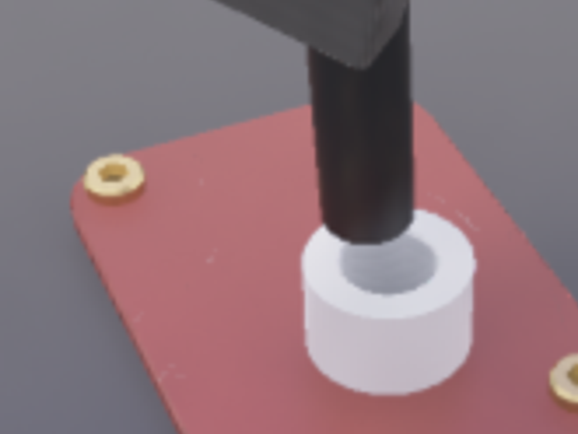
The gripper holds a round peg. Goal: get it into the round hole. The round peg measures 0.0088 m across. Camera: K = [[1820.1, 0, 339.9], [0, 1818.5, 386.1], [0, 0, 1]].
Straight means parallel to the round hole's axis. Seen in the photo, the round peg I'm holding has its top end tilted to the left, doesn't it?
Yes
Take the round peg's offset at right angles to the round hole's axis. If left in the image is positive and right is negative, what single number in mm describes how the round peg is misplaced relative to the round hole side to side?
+1.8 mm
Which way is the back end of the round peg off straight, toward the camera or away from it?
Toward the camera, by 4°.
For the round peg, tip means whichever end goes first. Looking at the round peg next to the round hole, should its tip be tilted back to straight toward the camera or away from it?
Its tip should be tilted back toward the camera.
